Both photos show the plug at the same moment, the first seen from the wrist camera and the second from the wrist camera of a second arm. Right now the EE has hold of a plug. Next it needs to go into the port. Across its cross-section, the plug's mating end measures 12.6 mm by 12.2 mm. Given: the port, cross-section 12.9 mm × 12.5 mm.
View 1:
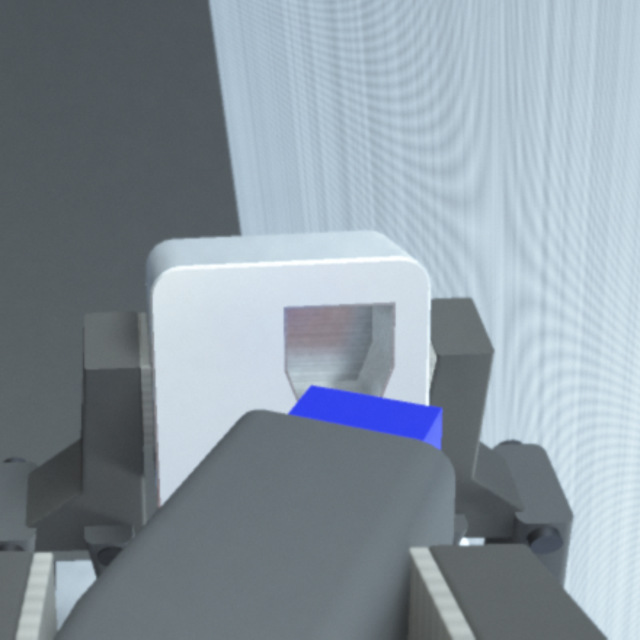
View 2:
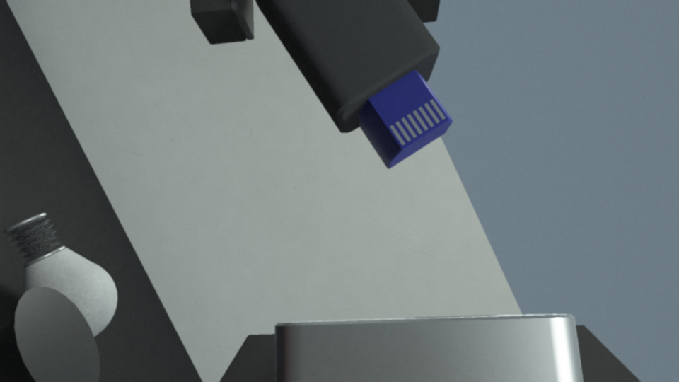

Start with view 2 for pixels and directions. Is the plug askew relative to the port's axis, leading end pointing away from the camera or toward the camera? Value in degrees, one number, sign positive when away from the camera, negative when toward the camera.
12
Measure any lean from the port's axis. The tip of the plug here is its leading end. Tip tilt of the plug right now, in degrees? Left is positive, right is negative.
-29°
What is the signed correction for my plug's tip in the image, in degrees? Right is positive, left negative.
-29°
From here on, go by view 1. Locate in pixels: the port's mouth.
[339, 358]
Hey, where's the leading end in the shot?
[374, 453]
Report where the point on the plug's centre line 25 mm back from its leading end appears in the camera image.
[276, 611]
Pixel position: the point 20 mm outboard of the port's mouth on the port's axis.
[381, 420]
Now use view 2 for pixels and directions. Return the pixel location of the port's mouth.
[450, 316]
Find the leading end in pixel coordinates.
[421, 143]
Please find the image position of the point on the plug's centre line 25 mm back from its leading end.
[339, 23]
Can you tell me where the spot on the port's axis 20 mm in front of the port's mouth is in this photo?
[440, 188]
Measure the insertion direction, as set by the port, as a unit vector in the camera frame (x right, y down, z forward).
[0.03, 0.97, -0.24]
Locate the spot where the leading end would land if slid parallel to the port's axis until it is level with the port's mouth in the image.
[433, 317]
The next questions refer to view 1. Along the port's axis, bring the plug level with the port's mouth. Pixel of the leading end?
[318, 360]
